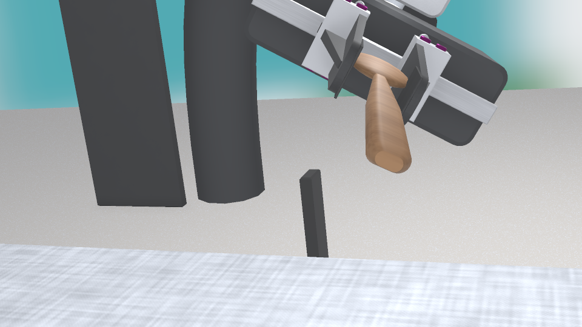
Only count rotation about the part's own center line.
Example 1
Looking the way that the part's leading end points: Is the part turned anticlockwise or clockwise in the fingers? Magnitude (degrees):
clockwise, 3°

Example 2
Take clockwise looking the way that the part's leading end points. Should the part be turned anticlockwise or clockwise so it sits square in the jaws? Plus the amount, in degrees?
anticlockwise, 3°

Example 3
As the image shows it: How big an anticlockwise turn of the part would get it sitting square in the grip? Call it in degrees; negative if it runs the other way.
-3

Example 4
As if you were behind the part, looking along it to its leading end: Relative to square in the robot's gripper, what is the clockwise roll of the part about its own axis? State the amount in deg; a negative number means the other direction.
+3
